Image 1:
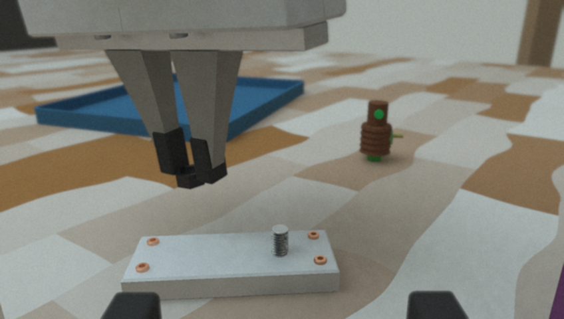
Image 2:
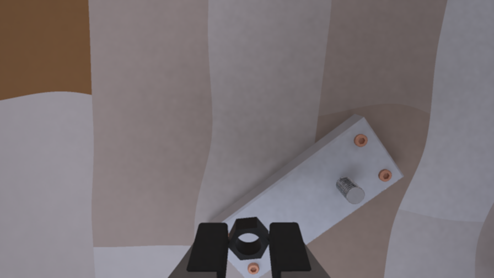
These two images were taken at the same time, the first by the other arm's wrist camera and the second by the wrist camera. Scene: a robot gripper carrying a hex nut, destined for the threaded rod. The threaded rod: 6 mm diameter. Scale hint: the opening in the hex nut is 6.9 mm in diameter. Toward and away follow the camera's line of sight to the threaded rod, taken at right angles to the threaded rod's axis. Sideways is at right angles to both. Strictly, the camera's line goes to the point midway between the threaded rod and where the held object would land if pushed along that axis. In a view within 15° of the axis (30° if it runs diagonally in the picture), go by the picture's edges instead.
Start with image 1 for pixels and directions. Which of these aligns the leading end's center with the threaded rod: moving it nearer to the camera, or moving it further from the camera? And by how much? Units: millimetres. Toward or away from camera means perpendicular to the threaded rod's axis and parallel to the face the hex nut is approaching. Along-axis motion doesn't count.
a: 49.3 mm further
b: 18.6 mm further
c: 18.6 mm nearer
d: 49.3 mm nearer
c
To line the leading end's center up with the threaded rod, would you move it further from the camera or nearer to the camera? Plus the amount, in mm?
Nearer, 18.6 mm
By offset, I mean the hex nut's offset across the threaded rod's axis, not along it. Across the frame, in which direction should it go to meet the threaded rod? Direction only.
right
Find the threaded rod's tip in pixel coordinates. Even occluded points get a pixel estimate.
x=279, y=228
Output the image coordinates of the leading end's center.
x=192, y=183
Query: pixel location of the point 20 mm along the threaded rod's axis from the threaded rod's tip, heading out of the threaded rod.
x=279, y=173
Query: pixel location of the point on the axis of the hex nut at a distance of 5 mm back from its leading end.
x=190, y=170
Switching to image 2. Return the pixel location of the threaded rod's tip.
x=355, y=195
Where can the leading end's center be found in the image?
x=248, y=231
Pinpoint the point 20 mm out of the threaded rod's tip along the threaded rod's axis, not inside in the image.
x=391, y=231
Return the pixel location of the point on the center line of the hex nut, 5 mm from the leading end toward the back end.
x=248, y=244
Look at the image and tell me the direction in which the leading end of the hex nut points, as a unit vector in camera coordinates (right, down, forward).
[0.00, -0.31, 0.95]
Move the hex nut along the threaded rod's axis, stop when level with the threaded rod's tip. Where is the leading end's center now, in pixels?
x=246, y=213
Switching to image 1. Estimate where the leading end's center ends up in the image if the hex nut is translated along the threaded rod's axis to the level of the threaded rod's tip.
x=194, y=208
